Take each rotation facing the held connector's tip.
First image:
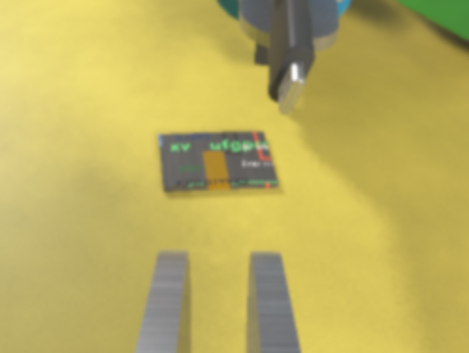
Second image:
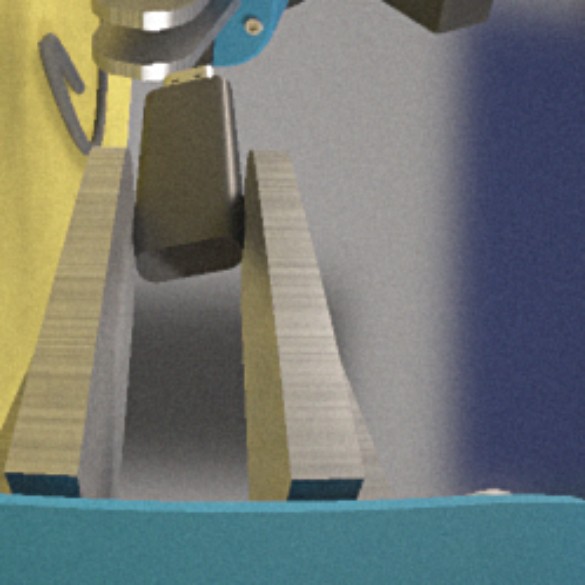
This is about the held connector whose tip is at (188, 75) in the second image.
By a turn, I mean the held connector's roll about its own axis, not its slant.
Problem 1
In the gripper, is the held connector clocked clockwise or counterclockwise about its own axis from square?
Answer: Clockwise
